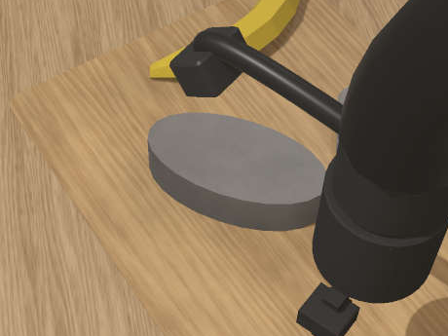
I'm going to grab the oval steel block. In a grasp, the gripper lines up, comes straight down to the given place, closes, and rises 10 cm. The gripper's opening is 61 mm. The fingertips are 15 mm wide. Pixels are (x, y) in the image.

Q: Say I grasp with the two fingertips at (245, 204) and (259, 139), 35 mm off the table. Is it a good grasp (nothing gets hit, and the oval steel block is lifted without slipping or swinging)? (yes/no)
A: no
